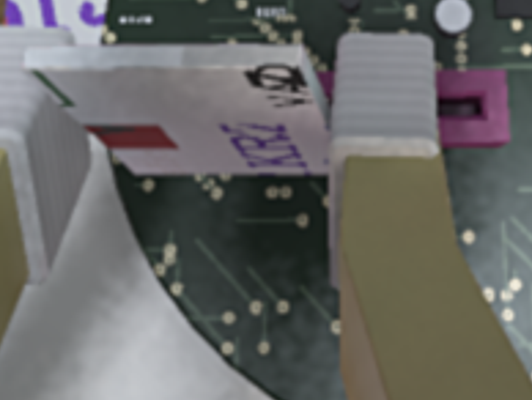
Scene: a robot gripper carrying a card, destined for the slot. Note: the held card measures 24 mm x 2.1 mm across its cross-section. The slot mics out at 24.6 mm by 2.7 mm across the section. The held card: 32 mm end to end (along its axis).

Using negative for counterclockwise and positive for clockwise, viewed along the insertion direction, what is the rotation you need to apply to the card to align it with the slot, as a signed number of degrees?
-2°

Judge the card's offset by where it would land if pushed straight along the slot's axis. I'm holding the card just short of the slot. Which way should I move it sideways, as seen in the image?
Right.

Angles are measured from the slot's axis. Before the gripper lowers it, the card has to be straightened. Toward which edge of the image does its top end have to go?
Right

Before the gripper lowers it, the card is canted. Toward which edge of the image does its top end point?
Left

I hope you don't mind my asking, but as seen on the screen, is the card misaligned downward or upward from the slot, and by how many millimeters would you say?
Downward, 9.4 mm

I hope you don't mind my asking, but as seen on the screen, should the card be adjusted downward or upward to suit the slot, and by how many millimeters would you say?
Upward, 9.4 mm

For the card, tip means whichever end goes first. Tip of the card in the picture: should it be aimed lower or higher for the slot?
higher
